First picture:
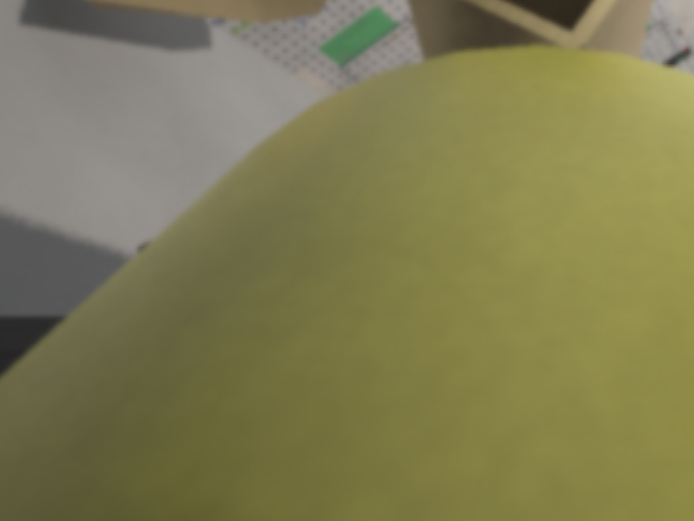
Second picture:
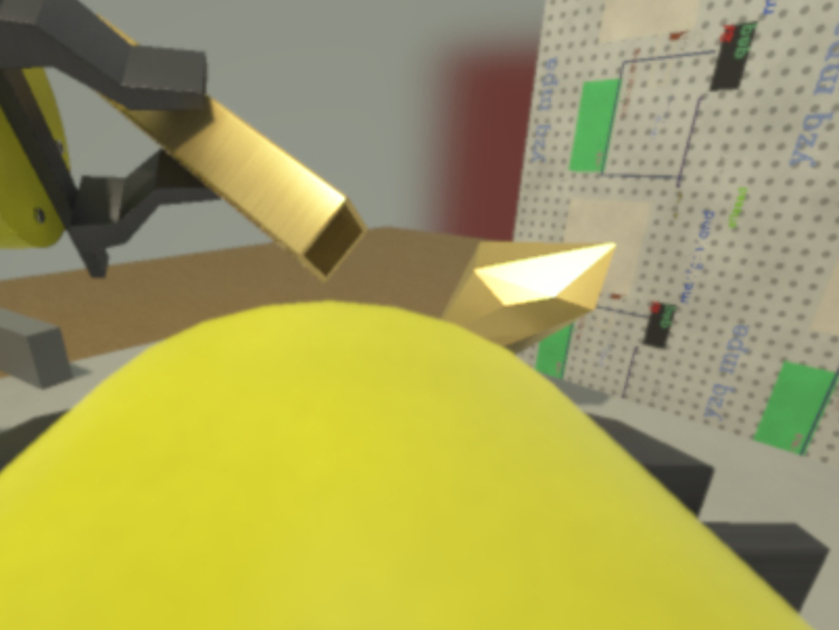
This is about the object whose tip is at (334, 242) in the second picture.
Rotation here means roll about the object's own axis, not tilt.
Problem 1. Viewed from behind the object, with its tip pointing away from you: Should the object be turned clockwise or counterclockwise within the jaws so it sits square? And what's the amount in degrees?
counterclockwise, 30.4 degrees

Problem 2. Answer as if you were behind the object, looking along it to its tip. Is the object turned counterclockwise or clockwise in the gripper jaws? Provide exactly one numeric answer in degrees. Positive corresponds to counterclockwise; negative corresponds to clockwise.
-30.4

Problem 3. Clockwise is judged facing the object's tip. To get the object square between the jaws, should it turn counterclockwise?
no

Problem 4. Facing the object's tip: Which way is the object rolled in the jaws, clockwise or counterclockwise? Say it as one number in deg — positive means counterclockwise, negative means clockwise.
30.4
